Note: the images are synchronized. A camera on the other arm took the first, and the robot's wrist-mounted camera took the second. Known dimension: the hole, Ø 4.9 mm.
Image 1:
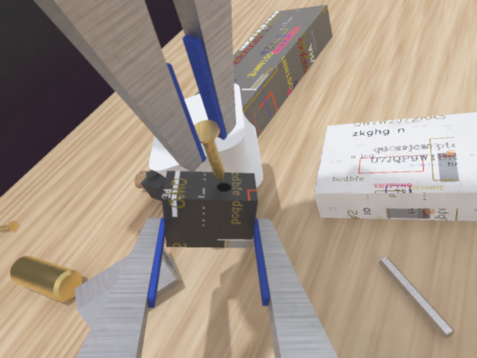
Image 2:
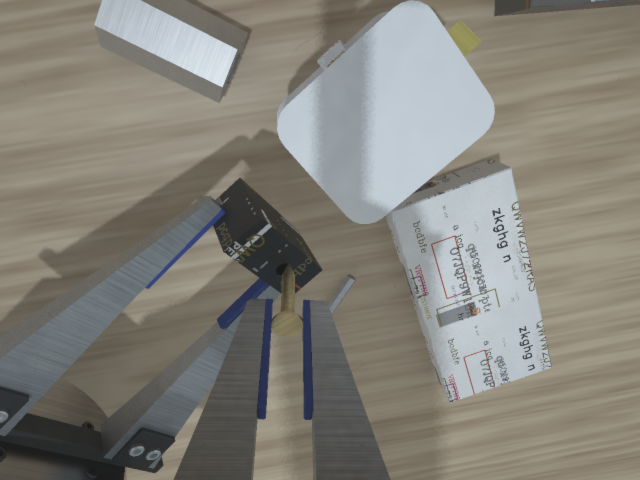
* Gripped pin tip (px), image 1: [222, 181]
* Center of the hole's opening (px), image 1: [224, 186]
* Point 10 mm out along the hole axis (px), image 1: [225, 164]
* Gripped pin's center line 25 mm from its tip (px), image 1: [206, 135]
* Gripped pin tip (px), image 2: [288, 264]
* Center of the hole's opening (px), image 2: [283, 270]
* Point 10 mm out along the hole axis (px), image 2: [294, 289]
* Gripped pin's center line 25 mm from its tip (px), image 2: [287, 319]
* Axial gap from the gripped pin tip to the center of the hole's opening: 0 mm
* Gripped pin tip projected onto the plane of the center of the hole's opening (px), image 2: [288, 263]
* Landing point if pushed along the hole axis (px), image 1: [222, 182]
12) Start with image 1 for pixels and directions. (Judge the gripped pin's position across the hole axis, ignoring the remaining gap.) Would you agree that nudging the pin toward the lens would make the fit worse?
No
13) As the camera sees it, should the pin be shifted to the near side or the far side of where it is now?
the near side
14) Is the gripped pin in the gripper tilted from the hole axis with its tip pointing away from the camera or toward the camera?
Away
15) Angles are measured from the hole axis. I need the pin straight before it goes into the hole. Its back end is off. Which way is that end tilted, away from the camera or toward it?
Toward the camera.
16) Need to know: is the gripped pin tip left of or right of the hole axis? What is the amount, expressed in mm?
Left, 1 mm
